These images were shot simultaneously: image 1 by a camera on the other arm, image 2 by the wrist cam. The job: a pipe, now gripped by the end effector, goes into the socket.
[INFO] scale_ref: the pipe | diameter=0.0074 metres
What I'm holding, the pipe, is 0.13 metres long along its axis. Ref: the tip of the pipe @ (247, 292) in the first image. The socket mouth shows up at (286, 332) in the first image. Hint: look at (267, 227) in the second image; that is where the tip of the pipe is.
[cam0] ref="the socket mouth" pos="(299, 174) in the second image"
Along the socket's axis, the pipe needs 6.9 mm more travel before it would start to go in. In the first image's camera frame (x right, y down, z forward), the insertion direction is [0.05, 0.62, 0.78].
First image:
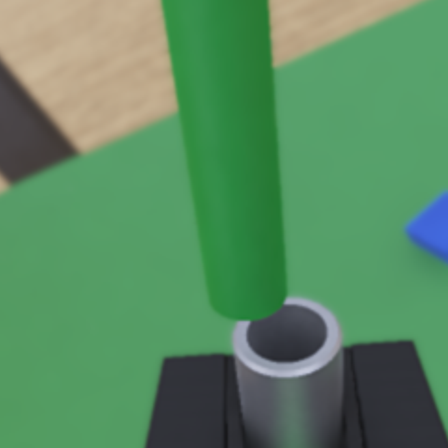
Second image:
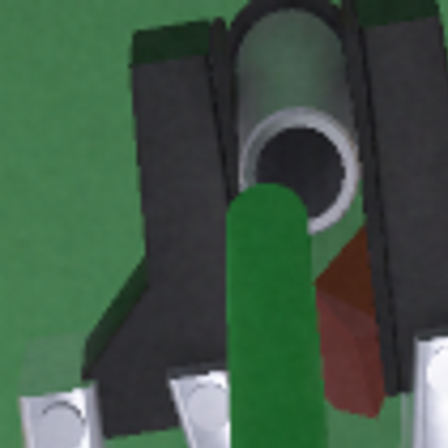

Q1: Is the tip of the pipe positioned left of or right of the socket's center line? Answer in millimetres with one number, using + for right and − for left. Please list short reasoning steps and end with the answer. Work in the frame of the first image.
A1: Tip at (247, 292), socket at (286, 332)
Gap along the axis ≈ 6.9 mm
Pushed straight in, it lands at (253, 345)
Its miss has a component of 34.3 px left
Scale that way ≈ 10.29 px/mm
Offset = 34.3 / 10.29 = 3.3 mm
Final answer: -3.3
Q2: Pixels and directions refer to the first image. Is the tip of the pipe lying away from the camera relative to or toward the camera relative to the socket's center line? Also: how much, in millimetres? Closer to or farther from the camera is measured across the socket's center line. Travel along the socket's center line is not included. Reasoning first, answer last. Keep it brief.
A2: The first image: tip at (247, 292), socket at (286, 332)
The second image: tip at (267, 227), socket at (299, 174)
Let g be the gap along the axis, d the offset away from the first image's camera, and s the offset to the right in the first image
s ≈ -3.3 mm
In the first image it looks 3.9 mm out along the axis: 0.7 g + 0.72 d + 0.02 s = 3.9
In the second image it looks 3.8 mm out along the axis: 0.34 g - 0.94 d - 0.07 s = 3.8
Solving: g = 7.0 mm, d = -1.3 mm
Final answer: Toward, 1.3 mm
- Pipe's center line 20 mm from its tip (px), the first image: (225, 92)
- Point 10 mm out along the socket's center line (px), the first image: (281, 254)
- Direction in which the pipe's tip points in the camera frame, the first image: [0.05, 0.62, 0.78]
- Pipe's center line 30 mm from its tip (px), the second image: (275, 383)
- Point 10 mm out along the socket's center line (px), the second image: (303, 220)
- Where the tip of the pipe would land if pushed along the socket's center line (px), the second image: (265, 196)
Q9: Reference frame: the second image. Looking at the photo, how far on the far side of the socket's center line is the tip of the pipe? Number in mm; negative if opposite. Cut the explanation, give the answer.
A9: 1.6
